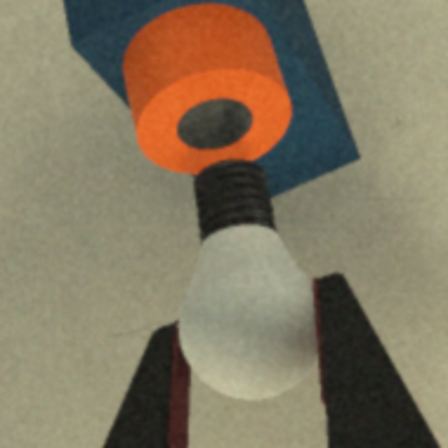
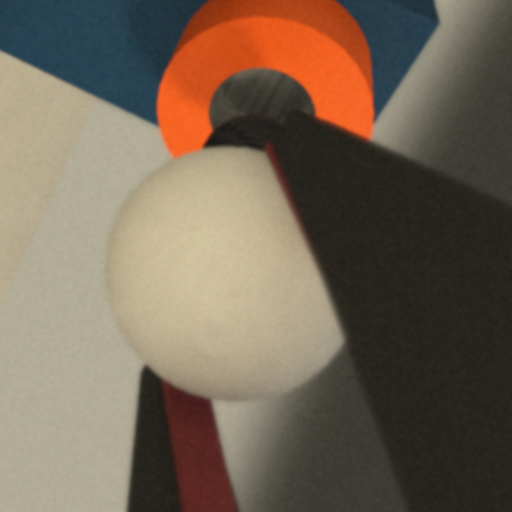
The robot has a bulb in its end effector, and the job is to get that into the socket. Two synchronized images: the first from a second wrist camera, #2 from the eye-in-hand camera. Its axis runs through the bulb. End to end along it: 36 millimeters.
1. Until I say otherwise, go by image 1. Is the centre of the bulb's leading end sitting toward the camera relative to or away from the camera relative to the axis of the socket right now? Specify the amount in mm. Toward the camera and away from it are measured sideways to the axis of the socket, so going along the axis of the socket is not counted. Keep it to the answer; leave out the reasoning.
Toward, 0.3 mm
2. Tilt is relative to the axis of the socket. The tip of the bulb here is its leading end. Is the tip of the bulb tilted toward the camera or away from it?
toward
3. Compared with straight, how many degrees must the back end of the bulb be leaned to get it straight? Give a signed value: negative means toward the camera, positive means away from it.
-4°
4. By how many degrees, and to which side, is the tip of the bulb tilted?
5° to the right
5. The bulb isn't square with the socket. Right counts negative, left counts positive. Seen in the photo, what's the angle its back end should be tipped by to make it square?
-5°
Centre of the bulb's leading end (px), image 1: x=229, y=178
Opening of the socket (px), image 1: x=215, y=124
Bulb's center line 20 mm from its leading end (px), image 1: x=247, y=292
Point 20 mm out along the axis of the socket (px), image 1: x=241, y=223
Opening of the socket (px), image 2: x=261, y=116
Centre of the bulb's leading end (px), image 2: x=254, y=162
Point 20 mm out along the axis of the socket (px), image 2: x=244, y=199
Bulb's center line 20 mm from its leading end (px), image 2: x=235, y=242
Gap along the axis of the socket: 11.4 mm
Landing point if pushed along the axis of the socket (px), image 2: x=262, y=118
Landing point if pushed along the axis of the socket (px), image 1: x=215, y=123
